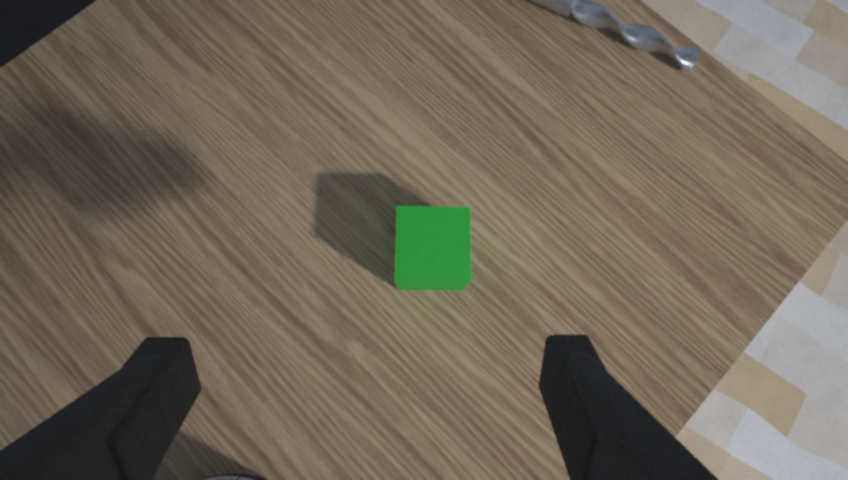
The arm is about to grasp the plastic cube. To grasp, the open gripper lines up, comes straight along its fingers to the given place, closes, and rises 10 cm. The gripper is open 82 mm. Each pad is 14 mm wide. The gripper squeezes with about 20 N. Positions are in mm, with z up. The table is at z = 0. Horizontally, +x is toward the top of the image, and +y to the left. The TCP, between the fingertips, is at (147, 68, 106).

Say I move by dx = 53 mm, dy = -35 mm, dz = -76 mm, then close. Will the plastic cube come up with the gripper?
Yes.
